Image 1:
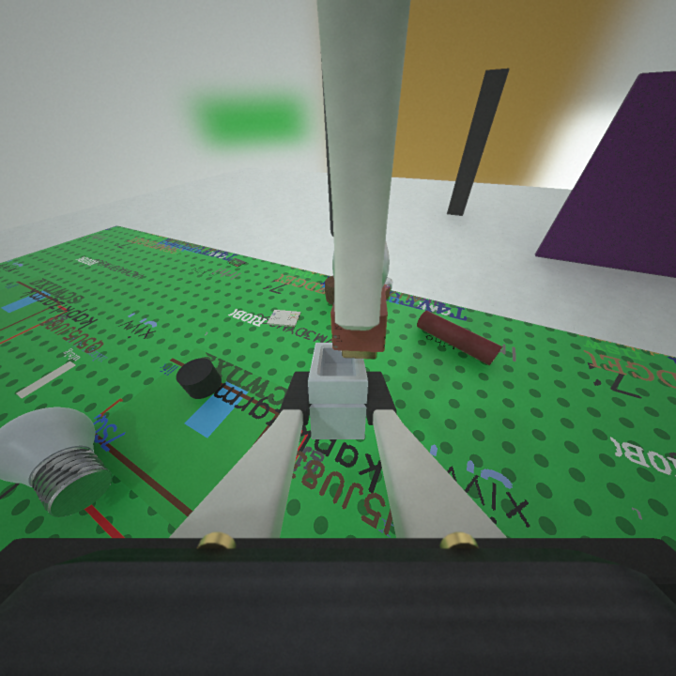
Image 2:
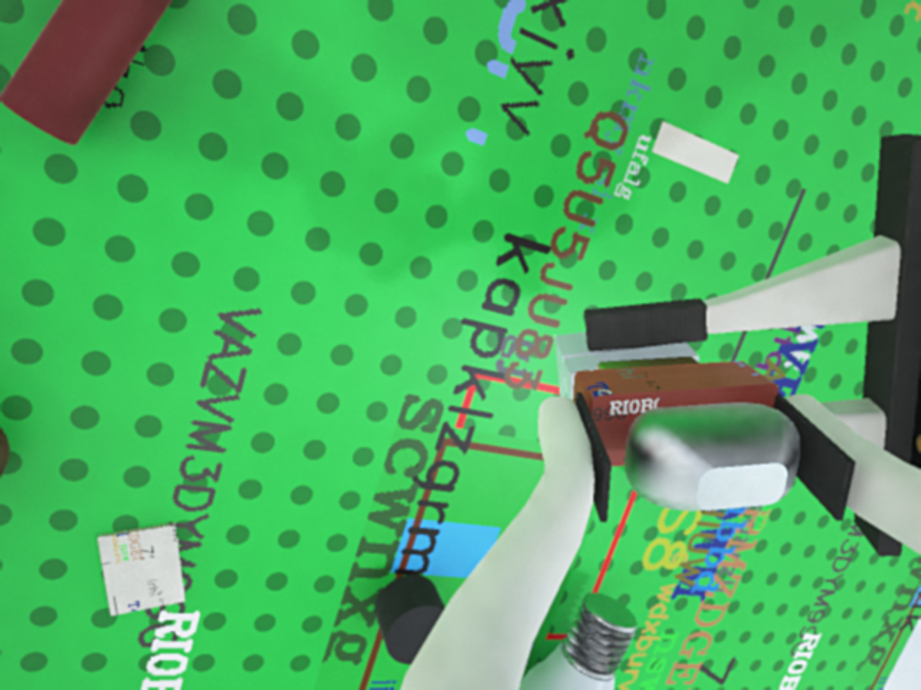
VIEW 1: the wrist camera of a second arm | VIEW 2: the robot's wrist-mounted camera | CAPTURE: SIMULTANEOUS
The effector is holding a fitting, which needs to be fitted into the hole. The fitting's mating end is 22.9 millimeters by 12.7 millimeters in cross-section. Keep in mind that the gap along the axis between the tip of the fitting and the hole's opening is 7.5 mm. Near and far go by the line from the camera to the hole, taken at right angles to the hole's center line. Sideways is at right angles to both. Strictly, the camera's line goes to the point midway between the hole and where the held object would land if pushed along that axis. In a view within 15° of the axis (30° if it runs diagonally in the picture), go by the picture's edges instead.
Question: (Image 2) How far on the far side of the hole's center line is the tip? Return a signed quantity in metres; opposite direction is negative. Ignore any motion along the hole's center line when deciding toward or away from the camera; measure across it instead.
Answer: -0.0081
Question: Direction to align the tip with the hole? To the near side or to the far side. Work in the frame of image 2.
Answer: Far side
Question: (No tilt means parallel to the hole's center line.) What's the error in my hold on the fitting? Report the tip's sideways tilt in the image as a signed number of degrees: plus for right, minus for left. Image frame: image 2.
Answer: -6°
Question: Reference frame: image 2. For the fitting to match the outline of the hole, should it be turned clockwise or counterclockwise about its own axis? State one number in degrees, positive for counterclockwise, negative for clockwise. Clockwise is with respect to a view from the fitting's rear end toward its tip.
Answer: 7
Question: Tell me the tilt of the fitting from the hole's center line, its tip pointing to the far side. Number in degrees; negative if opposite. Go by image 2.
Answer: -5
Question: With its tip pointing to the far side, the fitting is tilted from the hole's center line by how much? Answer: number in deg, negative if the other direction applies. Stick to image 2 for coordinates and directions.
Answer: -5
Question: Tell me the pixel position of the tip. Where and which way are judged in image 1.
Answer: [360, 342]
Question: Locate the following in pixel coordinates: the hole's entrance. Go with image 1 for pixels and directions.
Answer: [337, 358]
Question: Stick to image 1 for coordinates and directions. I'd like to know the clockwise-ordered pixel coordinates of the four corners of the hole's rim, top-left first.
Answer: [323, 345], [352, 345], [356, 374], [319, 374]
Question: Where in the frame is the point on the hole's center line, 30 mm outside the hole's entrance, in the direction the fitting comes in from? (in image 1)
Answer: [337, 285]
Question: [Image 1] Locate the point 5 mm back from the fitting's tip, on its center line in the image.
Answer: [360, 331]
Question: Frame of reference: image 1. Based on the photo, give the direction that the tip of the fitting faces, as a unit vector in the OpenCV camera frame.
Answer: [0.04, 0.85, 0.53]
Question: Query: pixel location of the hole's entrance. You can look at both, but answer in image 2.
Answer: [636, 404]
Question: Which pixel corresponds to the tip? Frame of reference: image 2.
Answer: [642, 382]
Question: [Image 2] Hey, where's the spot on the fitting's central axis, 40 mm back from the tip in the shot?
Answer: [730, 474]
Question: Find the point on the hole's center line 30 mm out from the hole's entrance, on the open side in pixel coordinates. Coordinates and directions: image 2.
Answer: [672, 466]
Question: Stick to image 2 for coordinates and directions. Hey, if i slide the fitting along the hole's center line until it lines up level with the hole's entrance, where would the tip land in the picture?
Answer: [634, 370]
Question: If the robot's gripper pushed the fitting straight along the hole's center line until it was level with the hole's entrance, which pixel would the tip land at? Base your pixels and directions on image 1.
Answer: [359, 358]
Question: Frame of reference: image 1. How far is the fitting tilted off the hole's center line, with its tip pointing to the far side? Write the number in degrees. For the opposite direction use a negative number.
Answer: 8
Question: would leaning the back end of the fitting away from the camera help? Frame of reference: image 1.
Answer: yes
